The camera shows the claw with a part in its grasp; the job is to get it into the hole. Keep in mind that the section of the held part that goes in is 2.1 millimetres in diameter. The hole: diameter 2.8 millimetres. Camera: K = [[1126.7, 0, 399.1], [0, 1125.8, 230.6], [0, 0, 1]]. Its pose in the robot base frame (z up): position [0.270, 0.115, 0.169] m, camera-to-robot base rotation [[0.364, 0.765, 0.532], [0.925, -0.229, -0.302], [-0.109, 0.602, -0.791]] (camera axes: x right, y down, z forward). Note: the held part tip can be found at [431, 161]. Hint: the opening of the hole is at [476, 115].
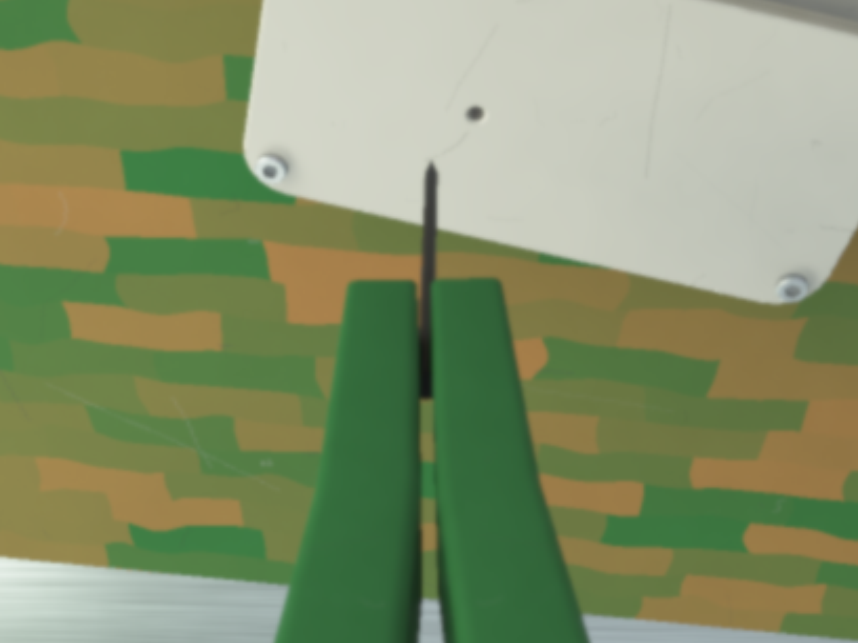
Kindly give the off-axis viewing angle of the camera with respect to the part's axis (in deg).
38.0
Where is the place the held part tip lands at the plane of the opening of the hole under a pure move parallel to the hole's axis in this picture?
[441, 100]
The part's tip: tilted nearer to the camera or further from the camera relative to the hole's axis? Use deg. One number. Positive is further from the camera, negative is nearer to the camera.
-3.9
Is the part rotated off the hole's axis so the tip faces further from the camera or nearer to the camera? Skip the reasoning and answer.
nearer
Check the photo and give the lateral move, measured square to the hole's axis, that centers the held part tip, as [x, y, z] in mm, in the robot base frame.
[4.5, 4.6, 0.0]
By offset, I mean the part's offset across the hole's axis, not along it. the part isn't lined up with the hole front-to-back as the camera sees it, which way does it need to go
back, away from the camera
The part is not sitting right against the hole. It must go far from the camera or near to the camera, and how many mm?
Far from the camera, by 2.0 mm.
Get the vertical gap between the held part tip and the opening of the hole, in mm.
18.3
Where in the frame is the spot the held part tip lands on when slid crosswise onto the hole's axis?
[469, 177]
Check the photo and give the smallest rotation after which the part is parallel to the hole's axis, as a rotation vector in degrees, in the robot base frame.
[2, -5, 0]
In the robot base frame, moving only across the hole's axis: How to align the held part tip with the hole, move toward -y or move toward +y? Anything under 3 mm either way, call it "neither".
+y
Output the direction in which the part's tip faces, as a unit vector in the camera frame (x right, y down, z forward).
[0.04, -0.66, 0.75]
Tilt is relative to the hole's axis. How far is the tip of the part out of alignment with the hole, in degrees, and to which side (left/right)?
4.4 degrees, left
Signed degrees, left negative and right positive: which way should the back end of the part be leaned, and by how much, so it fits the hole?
-4.4°
